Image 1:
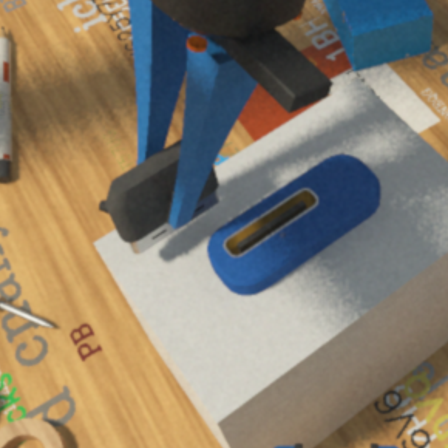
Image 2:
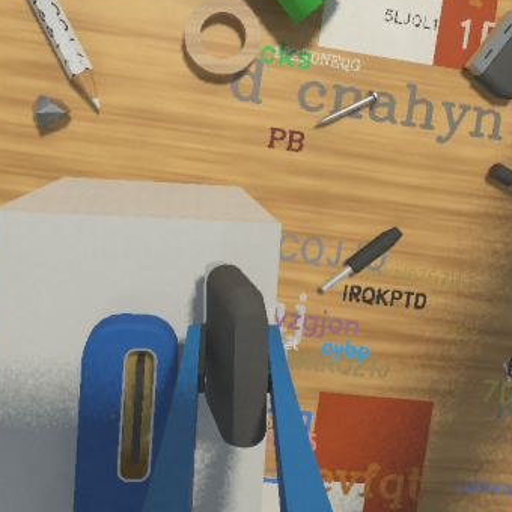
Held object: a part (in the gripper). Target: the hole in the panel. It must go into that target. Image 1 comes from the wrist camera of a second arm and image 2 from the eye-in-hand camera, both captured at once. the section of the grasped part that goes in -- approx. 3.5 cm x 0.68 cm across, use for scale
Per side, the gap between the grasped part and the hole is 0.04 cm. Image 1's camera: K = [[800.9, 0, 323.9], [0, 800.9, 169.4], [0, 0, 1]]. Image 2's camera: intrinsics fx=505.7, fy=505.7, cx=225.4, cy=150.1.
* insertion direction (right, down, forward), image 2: [-0.10, -0.05, 0.99]
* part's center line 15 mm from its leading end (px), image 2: (232,351)
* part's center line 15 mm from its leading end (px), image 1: (164,193)
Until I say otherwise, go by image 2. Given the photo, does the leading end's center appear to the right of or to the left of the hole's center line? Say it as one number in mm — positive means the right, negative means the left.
+21.5
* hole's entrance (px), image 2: (137,415)
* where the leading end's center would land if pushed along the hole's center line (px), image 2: (215,320)
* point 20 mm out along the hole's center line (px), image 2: (130,464)
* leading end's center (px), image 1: (175,223)
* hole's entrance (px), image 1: (271,222)
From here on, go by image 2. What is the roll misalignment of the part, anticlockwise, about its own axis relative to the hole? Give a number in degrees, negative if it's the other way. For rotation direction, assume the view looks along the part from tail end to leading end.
+4
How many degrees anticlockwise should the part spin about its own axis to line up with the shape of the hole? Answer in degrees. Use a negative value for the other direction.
-4
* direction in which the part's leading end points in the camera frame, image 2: [-0.28, -0.12, 0.95]
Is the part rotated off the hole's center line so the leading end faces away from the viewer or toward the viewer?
toward
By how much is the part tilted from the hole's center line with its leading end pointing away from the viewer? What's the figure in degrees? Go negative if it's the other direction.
-4
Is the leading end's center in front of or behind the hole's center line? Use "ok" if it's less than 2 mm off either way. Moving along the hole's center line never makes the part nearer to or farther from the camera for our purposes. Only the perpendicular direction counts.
in front
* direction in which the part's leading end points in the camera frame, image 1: [0.12, 0.71, 0.70]
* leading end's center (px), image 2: (216,323)
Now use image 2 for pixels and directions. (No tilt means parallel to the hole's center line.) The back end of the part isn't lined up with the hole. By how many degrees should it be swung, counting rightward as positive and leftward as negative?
-11°
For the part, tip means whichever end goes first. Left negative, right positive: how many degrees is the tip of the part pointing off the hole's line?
-11°
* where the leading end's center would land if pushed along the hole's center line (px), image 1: (176,226)
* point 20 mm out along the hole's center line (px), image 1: (265,190)
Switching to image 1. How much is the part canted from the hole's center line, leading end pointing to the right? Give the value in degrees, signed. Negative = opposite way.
0
